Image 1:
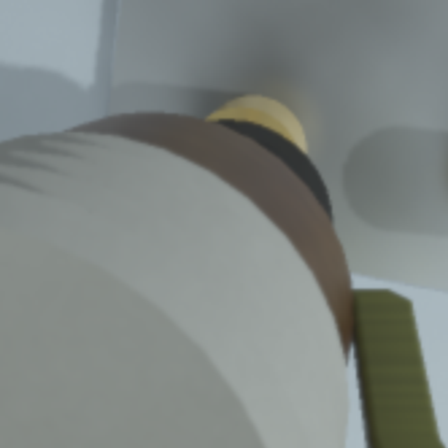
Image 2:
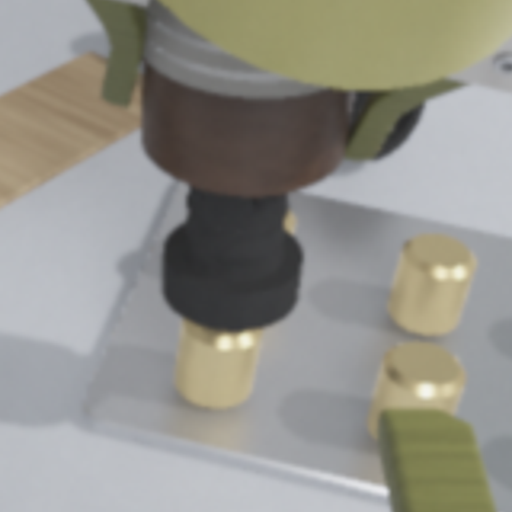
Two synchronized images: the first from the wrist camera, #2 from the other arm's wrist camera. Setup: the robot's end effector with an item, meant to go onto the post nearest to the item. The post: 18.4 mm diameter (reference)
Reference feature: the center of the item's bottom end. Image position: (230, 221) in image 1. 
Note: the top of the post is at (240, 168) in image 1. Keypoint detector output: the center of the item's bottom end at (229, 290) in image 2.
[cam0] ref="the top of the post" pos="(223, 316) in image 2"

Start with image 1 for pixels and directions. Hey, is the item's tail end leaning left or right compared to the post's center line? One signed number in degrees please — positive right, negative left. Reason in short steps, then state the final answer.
Leading end at (230, 221)
50 mm back along its center line: (117, 356)
If it were straight, that would be at (154, 356)
The difference has a component of 37.2 px left
At about 11.08 px/mm, that's 37.2 / 11.08 = 3.4 mm
Its tail end leans asin(3.4 / 50) = 4° that way, so its leading end points right
Answer: -4

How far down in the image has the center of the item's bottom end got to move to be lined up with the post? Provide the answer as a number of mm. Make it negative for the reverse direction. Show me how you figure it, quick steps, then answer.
Leading end at (230, 221), post at (240, 168)
Gap along the axis ≈ 11.7 mm
Pushed straight on, it lands at (240, 204)
Its miss has a component of 35.7 px down in the image
Scale that way ≈ 6.34 px/mm
Offset = 35.7 / 6.34 = 5.6 mm
Answer: -5.6
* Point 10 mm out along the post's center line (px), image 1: (231, 180)
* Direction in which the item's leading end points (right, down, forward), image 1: [0.17, -0.26, 0.95]
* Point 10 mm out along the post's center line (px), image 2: (229, 280)
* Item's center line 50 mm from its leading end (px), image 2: (247, 78)
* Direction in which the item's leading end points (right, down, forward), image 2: [-0.03, 0.77, 0.63]
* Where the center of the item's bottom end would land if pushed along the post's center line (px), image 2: (222, 332)
